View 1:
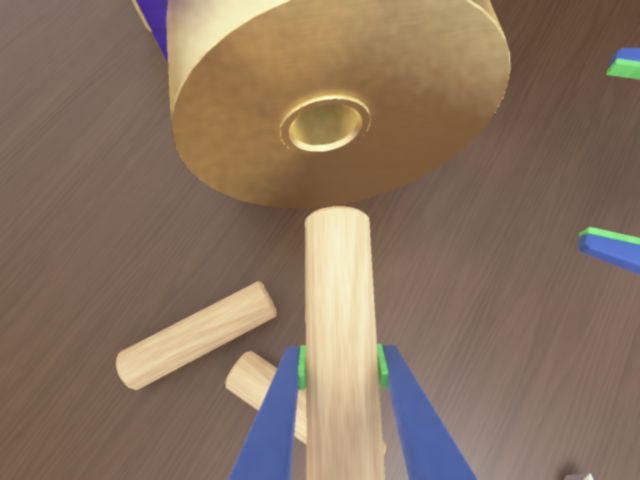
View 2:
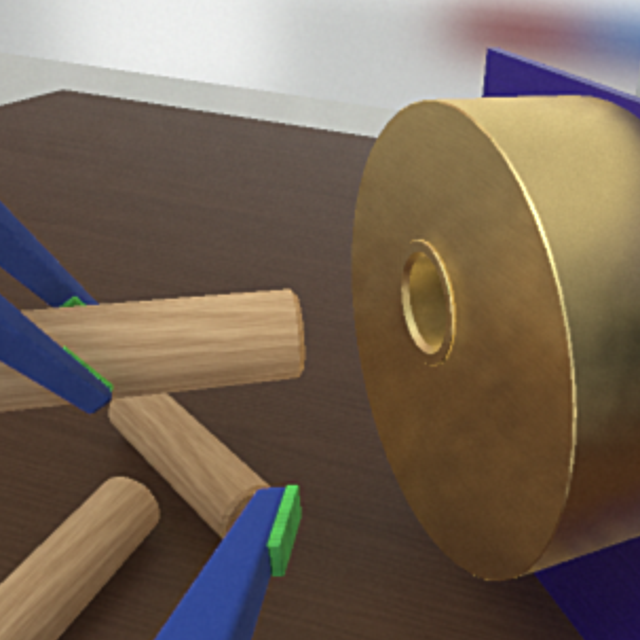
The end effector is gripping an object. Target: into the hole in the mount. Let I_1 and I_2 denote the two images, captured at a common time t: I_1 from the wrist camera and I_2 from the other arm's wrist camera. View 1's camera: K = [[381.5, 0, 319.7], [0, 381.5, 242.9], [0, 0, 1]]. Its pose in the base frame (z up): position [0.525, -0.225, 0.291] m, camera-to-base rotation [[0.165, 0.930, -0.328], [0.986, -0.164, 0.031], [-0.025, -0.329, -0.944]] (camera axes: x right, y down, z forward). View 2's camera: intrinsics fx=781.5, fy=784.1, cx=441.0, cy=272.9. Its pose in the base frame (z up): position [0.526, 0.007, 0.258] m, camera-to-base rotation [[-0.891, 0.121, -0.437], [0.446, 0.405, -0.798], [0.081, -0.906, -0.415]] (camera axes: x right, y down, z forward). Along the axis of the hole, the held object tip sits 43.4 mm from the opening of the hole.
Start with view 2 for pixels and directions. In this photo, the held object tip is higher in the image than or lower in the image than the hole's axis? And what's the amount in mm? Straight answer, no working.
3.6 mm lower
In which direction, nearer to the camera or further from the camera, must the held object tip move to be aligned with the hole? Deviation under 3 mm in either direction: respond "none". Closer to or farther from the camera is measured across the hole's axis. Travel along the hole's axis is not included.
nearer
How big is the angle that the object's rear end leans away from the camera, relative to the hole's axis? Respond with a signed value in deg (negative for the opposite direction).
8
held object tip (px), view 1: (336, 217)
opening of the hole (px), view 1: (325, 129)
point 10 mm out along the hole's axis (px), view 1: (329, 147)
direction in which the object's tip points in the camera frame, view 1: [-0.02, -0.95, 0.31]
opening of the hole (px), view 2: (422, 302)
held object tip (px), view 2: (298, 332)
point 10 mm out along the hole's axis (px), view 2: (396, 306)
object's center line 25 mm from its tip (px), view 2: (219, 340)
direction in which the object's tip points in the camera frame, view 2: [0.95, -0.08, 0.31]
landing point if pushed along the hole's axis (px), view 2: (418, 313)
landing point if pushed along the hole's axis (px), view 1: (321, 137)
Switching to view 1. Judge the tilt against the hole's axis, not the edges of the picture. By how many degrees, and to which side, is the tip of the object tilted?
9° to the right
